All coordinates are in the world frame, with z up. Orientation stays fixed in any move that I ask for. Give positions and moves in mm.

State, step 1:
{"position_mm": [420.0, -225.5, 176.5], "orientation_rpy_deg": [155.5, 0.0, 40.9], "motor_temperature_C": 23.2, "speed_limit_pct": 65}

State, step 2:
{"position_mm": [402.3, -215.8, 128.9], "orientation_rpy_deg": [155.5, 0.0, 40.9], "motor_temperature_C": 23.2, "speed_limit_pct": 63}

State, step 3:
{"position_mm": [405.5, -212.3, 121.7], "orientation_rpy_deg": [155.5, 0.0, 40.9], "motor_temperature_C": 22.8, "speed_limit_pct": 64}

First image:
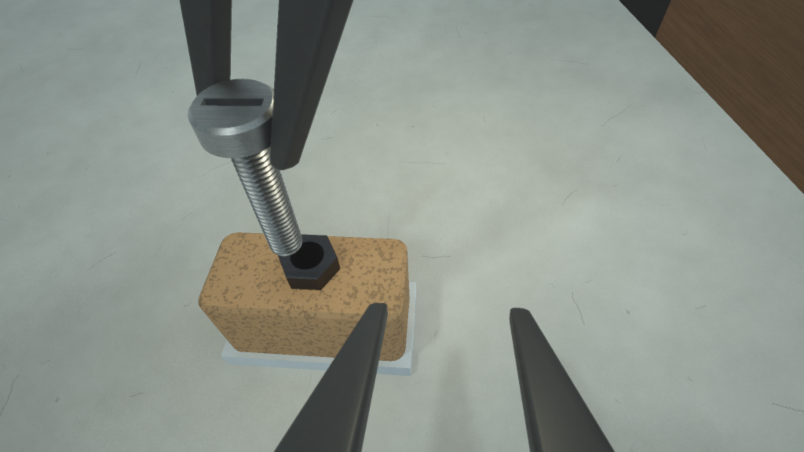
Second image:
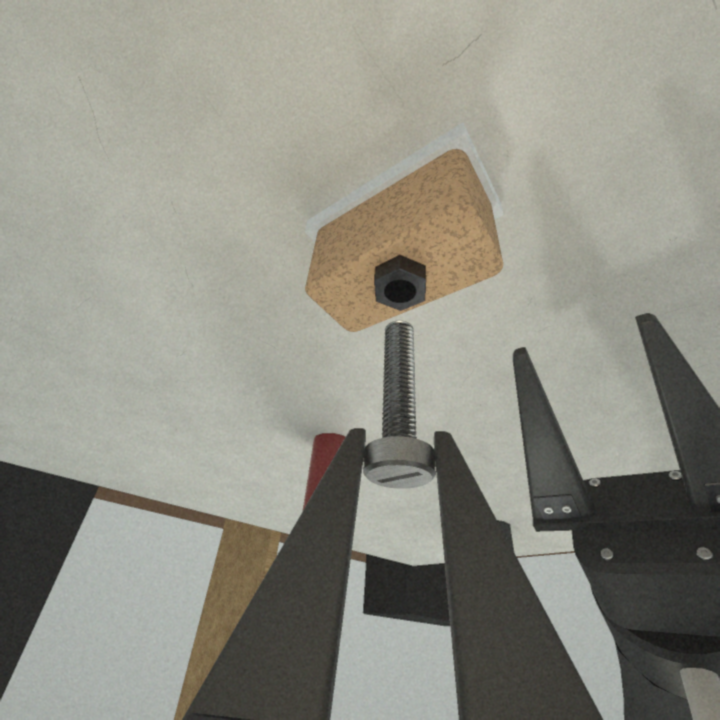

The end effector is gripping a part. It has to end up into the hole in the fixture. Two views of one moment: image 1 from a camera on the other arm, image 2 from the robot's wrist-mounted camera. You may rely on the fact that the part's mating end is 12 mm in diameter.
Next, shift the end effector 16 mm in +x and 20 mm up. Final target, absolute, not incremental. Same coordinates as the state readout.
[421.5, -212.3, 141.7]

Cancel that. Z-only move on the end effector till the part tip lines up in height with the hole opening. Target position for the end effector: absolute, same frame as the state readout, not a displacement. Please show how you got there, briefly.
Now at [405.5, -212.3, 121.7]
Move by [0.0, 0.0, -15.0]
x: 405.5 + 0.0 = 405.5
y: -212.3 + 0.0 = -212.3
z: 121.7 - 15.0 = 106.7
Final answer: [405.5, -212.3, 106.7]
